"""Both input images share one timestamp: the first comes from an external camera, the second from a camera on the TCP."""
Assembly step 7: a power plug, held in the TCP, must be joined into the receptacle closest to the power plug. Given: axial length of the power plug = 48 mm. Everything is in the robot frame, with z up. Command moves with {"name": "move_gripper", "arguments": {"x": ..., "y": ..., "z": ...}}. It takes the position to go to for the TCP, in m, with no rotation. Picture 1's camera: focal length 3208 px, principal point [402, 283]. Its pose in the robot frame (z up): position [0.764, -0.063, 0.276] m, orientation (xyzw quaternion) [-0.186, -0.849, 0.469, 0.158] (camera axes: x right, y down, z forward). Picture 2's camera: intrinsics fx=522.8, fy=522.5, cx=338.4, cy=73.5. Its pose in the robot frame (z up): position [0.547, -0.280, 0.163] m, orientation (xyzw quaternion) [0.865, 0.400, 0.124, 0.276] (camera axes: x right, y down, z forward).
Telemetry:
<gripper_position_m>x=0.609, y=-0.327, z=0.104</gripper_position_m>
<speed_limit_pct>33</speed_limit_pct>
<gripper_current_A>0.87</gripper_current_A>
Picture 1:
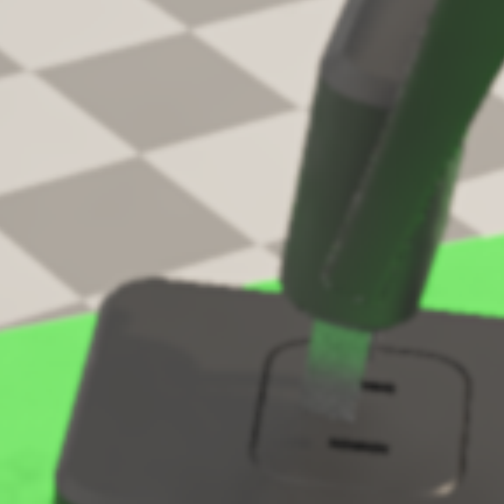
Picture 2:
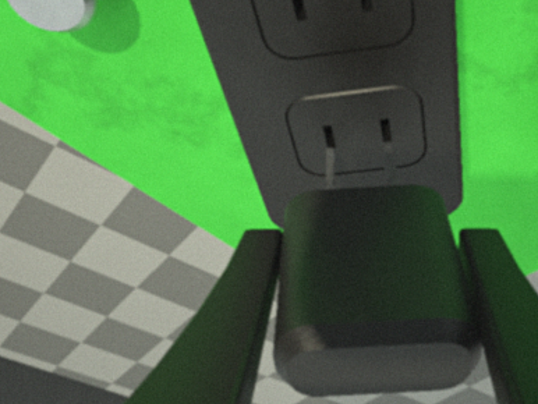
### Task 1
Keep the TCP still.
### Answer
{"name": "move_gripper", "arguments": {"x": 0.609, "y": -0.327, "z": 0.104}}
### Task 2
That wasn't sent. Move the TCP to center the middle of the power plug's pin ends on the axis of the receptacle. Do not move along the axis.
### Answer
{"name": "move_gripper", "arguments": {"x": 0.606, "y": -0.325, "z": 0.104}}
